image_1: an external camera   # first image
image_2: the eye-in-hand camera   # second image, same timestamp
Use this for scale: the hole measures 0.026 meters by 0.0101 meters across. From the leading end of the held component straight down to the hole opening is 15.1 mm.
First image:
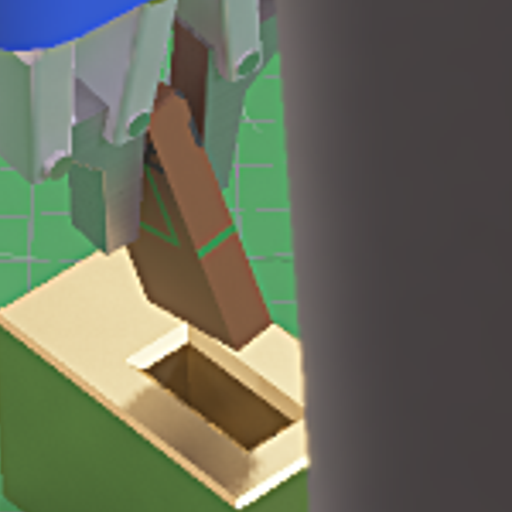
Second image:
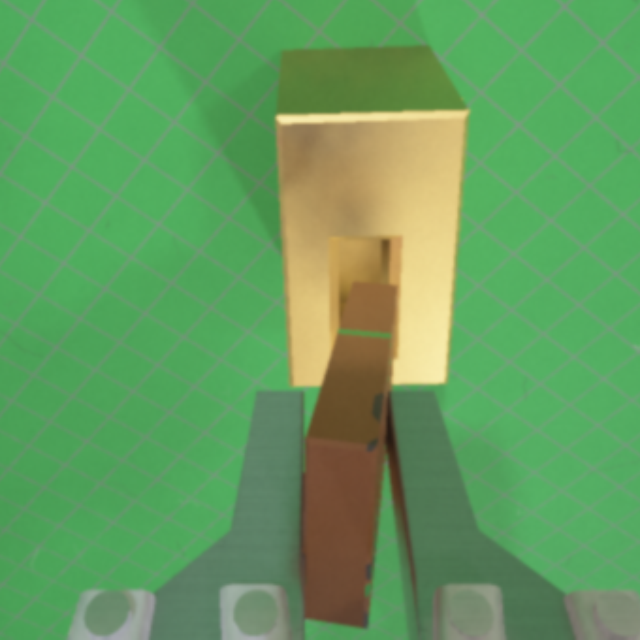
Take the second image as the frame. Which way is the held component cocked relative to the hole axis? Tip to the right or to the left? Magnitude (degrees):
8° right

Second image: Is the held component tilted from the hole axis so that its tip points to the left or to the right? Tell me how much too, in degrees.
8° right

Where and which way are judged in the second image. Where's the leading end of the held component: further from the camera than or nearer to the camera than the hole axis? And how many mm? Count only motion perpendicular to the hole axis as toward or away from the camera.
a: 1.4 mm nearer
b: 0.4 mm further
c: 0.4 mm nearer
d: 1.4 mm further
a

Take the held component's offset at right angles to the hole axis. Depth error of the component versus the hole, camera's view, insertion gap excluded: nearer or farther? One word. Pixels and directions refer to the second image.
nearer

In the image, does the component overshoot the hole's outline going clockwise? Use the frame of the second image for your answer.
Yes.

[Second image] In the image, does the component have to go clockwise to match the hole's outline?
No.

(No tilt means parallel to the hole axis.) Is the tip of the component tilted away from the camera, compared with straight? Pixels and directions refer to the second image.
Yes
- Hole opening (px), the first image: (217, 386)
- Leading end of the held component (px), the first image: (210, 314)
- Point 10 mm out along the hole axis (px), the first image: (216, 342)
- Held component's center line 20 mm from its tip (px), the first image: (173, 221)
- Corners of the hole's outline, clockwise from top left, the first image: (141, 360), (187, 332), (293, 412), (248, 442)
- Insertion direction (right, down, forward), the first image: [0.02, 0.75, 0.66]
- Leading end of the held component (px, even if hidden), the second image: (372, 345)
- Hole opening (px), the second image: (364, 301)
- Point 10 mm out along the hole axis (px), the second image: (369, 333)
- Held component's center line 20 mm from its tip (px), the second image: (361, 403)
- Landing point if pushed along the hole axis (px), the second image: (365, 295)
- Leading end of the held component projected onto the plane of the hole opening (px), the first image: (212, 381)
